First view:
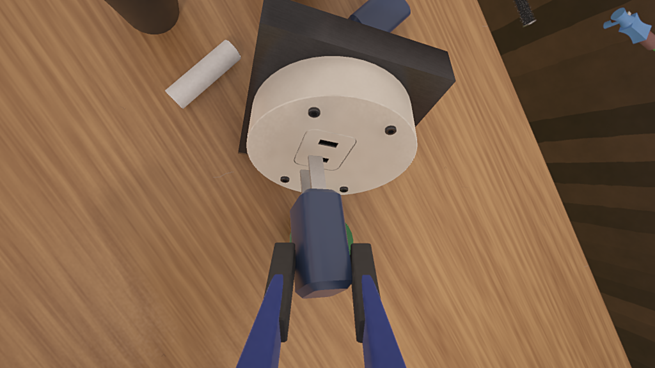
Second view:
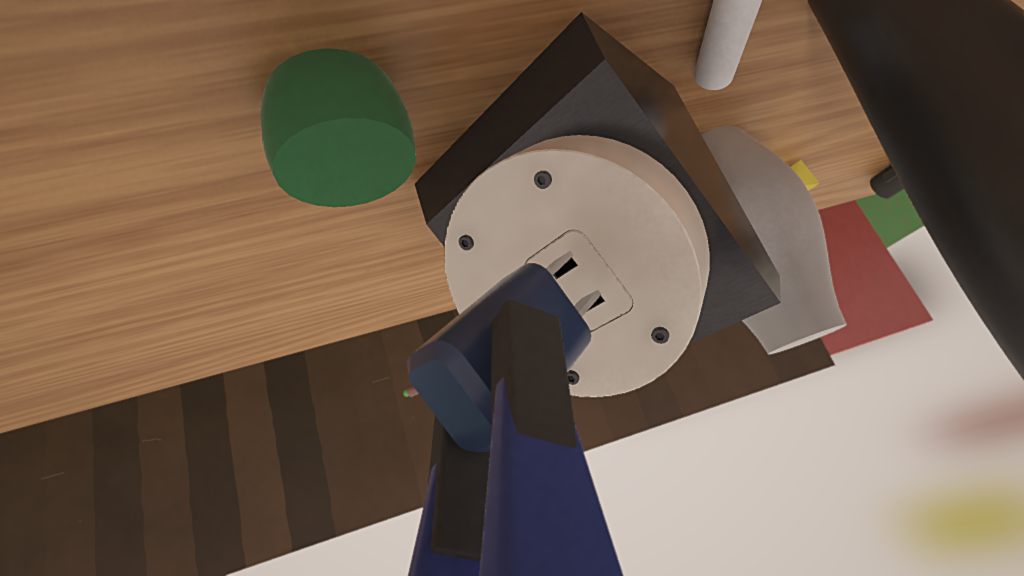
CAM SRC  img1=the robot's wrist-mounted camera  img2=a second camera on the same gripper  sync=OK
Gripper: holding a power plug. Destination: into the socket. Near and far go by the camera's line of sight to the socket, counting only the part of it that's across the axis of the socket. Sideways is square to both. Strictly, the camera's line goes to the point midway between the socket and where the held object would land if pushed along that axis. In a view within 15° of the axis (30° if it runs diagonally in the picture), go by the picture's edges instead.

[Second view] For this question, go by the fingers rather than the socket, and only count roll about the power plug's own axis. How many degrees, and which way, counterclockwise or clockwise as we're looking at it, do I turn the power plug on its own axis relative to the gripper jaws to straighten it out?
19 degrees counterclockwise
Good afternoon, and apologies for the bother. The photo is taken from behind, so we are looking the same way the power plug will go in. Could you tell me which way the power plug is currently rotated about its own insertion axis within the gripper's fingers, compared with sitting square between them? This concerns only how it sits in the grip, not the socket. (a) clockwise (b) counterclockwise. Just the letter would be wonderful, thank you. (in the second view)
a
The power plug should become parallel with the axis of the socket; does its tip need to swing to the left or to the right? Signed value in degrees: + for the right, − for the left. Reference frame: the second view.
-4
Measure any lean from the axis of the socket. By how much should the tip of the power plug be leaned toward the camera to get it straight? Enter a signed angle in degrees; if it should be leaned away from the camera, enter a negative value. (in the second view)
-7°
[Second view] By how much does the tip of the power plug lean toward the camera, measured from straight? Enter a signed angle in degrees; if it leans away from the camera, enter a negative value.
7°
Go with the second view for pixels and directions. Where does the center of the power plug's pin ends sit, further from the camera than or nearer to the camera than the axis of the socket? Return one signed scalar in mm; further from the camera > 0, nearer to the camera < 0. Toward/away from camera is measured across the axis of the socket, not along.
-5.8
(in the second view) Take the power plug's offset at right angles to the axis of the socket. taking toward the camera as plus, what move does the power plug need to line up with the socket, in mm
-5.8 mm
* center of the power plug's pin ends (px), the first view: (310, 163)
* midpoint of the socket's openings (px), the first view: (323, 151)
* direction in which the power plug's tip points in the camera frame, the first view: [-0.11, -0.89, 0.44]
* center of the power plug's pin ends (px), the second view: (578, 276)
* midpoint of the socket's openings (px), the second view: (576, 285)
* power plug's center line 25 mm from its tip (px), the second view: (532, 323)
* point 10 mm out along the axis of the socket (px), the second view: (565, 300)
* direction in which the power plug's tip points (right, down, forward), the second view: [0.52, -0.45, 0.73]
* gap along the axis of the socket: 5.6 mm
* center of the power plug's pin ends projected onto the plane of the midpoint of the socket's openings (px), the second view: (584, 268)
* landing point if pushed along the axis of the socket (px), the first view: (311, 153)
